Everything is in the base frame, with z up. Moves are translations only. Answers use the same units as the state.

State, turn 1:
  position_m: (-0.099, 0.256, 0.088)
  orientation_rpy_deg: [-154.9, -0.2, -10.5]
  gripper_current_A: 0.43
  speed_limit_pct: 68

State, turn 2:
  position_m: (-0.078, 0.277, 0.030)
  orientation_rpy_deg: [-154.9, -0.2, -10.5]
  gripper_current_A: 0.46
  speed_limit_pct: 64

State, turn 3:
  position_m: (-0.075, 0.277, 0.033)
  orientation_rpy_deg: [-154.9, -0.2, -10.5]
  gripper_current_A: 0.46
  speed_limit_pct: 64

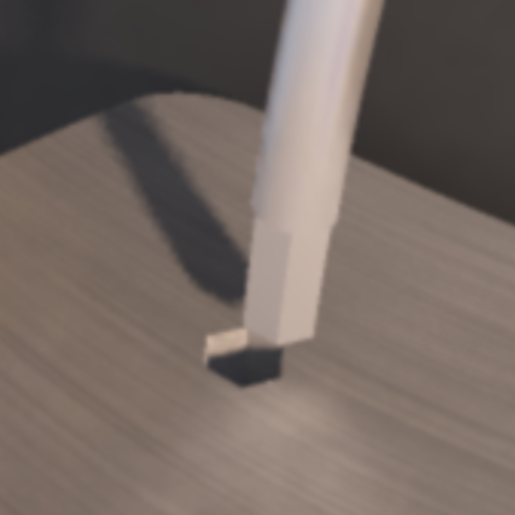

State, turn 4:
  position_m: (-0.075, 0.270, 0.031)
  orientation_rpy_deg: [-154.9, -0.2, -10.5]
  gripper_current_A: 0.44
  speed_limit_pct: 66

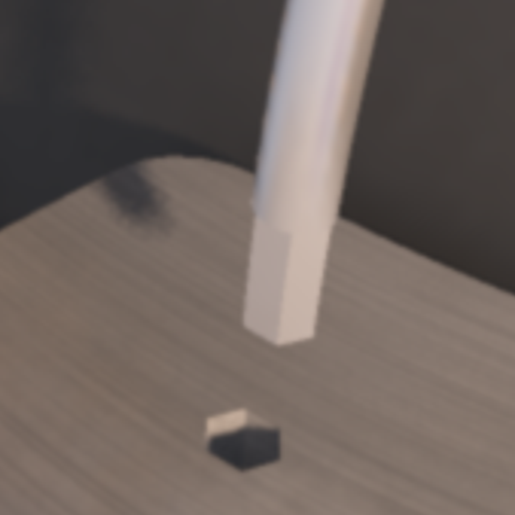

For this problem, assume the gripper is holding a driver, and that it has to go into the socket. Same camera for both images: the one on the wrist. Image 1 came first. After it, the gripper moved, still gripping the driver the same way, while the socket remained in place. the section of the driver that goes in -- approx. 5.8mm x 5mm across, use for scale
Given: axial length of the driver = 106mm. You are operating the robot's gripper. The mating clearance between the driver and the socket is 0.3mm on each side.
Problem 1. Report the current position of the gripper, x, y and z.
(-0.075, 0.270, 0.031)

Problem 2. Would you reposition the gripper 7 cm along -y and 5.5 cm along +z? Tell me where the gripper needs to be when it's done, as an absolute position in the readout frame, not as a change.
(-0.075, 0.200, 0.086)

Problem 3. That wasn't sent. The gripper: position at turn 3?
(-0.075, 0.277, 0.033)
